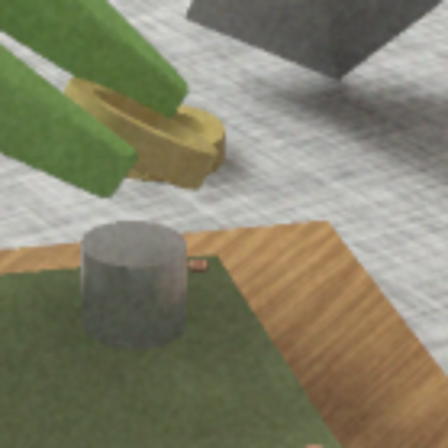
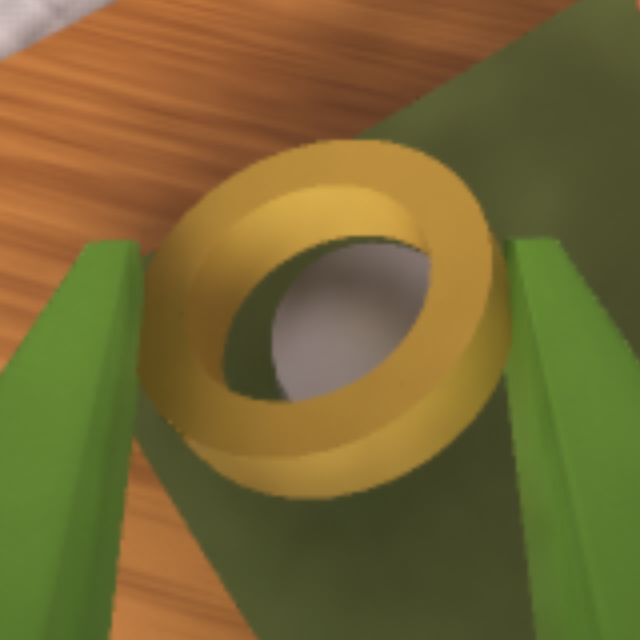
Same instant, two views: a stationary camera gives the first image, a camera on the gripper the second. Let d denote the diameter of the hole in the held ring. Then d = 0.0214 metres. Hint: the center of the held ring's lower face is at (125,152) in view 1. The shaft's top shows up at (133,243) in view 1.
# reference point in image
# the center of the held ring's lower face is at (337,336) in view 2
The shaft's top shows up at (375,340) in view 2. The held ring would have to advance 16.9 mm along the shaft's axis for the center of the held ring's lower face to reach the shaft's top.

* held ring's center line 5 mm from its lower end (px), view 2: (317,306)
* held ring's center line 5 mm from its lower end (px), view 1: (137,129)
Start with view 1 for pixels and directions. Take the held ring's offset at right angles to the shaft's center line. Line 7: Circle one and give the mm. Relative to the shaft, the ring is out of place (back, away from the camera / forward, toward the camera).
Back, away from the camera, 5 mm
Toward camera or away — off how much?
5 mm away from the camera.
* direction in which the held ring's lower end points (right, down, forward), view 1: [-0.42, 0.90, 0.10]
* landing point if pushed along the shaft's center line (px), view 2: (336,369)
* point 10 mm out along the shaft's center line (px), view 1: (133,195)
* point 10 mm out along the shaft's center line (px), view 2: (379,320)
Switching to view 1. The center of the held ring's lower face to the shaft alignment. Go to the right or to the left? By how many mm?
right, 2 mm
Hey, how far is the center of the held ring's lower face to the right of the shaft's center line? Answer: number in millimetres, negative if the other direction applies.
-2
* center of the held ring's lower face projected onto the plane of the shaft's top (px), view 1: (125,232)
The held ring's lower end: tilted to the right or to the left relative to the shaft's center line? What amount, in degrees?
left, 25°
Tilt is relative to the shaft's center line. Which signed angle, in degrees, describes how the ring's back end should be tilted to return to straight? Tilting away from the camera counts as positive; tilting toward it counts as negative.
-15°
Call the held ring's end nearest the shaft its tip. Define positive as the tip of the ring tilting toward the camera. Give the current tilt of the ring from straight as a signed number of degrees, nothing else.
15
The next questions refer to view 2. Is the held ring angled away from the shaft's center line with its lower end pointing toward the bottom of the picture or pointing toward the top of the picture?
down
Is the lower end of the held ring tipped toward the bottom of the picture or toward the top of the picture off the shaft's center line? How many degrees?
down, 20°
